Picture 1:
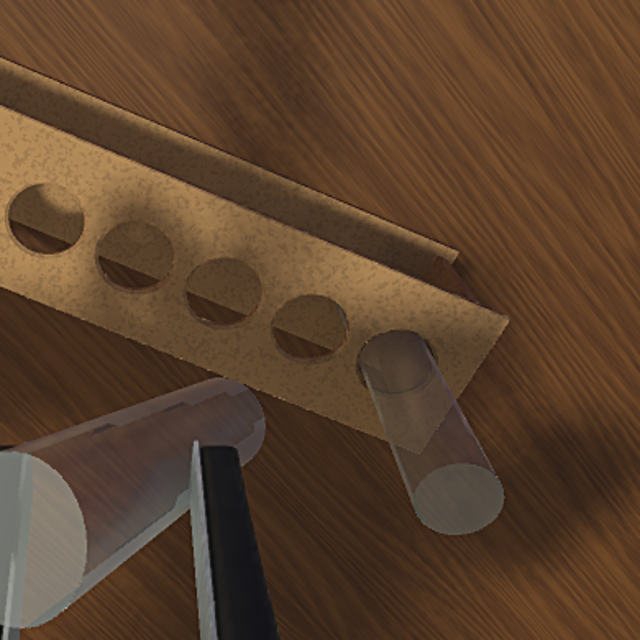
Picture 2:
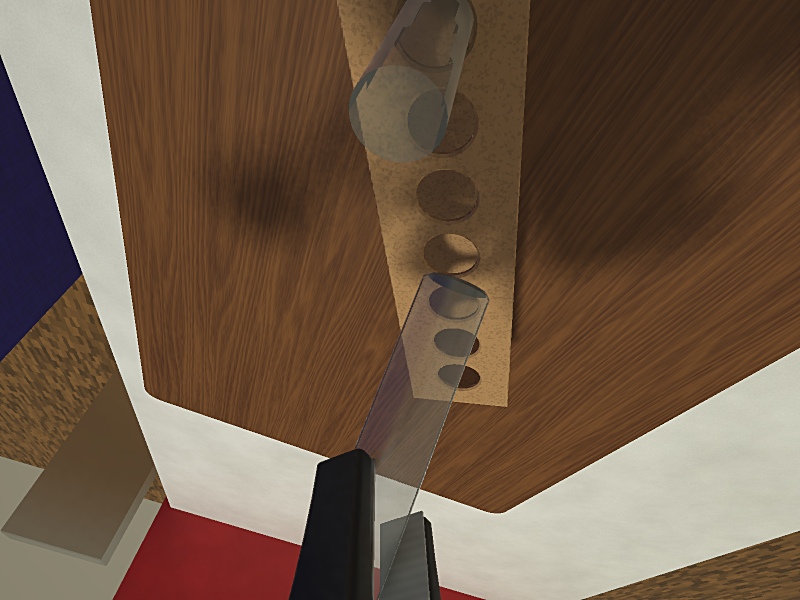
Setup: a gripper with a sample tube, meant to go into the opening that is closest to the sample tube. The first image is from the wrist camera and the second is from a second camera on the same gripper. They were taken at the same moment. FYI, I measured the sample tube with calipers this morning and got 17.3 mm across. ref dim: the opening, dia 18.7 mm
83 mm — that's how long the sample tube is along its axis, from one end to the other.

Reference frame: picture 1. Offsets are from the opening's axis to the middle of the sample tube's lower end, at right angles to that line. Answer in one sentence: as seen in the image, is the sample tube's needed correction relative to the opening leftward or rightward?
Its needed correction is rightward.

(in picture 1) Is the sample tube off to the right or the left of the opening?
It's off to the left.

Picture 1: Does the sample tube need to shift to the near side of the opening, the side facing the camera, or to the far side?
near

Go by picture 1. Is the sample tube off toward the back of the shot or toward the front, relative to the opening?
Toward the back

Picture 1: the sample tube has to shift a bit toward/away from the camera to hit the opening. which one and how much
toward, 7 mm

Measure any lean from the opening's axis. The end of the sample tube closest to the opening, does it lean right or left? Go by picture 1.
It leans right.

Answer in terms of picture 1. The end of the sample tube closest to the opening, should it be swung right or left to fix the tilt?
It should be swung left.

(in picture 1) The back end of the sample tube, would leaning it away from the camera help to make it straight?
Yes

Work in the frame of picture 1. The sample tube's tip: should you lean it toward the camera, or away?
toward

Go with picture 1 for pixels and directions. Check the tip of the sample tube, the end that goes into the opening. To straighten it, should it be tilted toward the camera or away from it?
Toward the camera
